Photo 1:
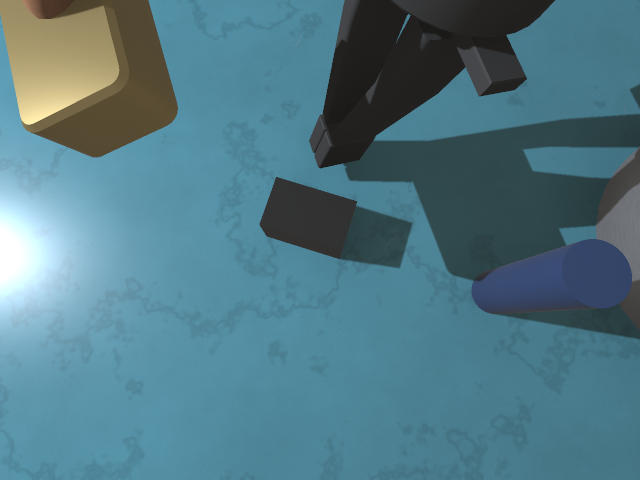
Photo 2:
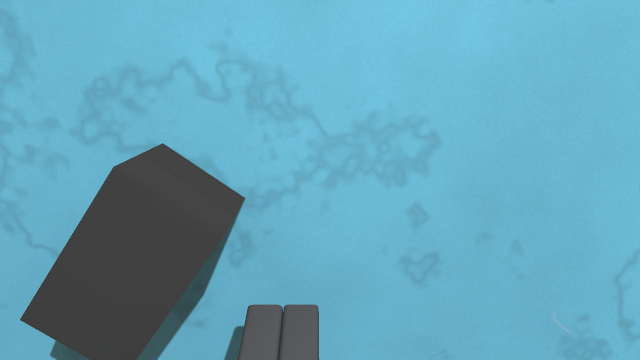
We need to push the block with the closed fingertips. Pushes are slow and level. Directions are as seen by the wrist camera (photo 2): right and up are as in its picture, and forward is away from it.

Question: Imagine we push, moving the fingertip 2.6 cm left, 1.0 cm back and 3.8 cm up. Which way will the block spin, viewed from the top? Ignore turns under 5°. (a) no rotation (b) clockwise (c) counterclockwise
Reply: c

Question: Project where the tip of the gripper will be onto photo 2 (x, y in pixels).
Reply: [179, 200]

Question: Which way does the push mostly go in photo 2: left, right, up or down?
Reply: up

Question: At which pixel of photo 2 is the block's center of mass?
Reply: [144, 252]

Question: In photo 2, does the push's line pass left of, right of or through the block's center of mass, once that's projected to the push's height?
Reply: Right of it
